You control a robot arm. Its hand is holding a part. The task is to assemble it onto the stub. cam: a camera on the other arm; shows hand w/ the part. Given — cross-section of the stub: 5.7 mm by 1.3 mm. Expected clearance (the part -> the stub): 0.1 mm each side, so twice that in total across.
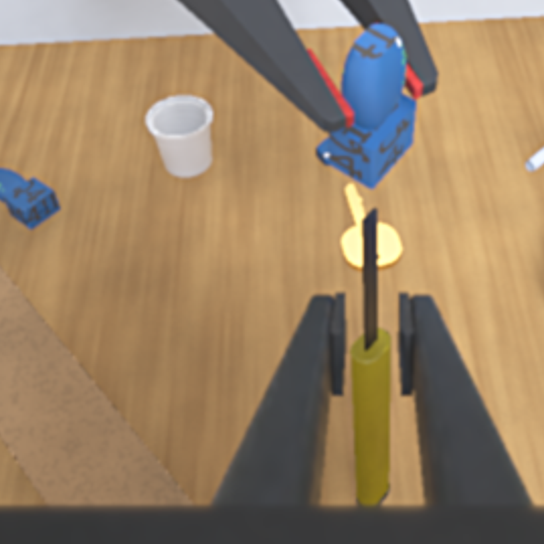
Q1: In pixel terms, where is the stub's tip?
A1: (369, 214)
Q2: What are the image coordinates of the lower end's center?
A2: (371, 153)
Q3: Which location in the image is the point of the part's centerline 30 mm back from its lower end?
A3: (374, 62)
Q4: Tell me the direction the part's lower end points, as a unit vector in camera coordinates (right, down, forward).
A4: [-0.02, 0.55, 0.84]
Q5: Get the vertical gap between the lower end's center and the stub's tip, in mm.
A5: 16.0 mm
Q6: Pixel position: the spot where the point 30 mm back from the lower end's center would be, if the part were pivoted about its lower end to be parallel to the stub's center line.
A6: (370, 43)
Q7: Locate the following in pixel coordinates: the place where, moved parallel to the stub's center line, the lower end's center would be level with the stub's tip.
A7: (371, 203)
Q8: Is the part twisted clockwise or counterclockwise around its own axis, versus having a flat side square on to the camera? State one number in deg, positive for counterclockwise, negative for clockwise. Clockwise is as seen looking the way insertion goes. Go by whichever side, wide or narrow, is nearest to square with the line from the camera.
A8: -34.1
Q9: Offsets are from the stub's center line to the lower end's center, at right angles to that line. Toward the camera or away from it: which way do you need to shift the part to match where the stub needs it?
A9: Toward
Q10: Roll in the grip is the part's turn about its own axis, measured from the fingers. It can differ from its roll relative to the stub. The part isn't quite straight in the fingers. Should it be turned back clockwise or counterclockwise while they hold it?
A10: It should be turned back clockwise, 26.4 degrees.
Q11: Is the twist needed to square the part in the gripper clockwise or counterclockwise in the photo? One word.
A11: clockwise
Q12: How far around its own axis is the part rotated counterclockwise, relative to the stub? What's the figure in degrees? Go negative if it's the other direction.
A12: 1.5
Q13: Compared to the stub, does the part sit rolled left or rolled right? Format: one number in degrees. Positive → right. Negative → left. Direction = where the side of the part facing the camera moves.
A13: 1.5
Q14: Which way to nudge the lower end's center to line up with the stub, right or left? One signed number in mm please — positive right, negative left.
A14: -0.6
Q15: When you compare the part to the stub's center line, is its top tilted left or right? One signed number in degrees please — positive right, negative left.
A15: 1.4
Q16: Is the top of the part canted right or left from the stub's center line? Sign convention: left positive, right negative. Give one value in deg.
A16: -1.4
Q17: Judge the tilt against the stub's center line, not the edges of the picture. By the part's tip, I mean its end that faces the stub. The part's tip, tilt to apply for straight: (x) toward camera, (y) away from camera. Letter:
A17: x
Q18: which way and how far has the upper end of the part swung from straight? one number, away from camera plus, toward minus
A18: -11.2°
